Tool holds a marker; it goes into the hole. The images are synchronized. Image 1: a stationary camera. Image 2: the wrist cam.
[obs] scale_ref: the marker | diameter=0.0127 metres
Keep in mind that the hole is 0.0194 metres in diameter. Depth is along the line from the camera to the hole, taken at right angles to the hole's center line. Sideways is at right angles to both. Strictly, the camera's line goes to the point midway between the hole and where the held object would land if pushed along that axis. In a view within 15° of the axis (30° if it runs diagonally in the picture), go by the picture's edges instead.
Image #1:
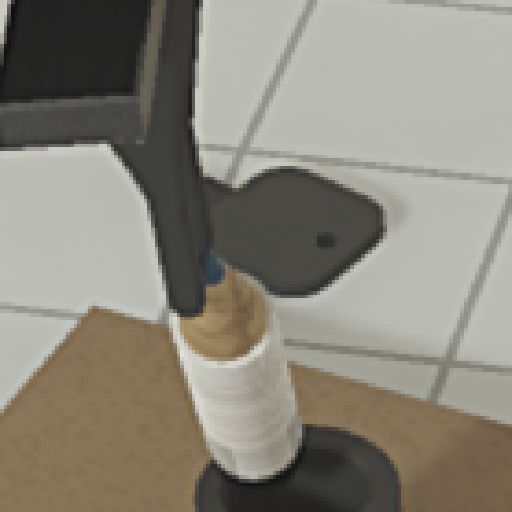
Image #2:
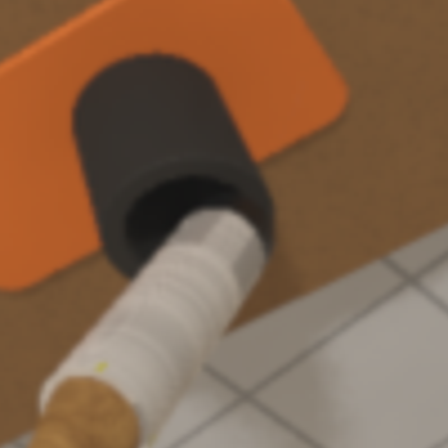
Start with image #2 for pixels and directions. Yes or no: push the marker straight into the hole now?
No. Tilt the marker's rear end 22 degrees right and 28 degrees farther from the camera, pivoting on its leading end. Shift the marker 6.7 mm left. Then slide it straight in.
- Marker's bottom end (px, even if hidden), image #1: [258, 448]
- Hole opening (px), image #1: [297, 489]
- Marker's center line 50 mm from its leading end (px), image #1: [230, 346]
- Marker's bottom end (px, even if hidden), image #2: [234, 230]
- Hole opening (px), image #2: [187, 227]
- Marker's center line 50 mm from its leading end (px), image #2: [129, 373]
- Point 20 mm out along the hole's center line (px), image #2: [220, 317]
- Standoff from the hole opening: 3.7 mm
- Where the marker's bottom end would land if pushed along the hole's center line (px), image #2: [228, 215]
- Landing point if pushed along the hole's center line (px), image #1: [260, 469]
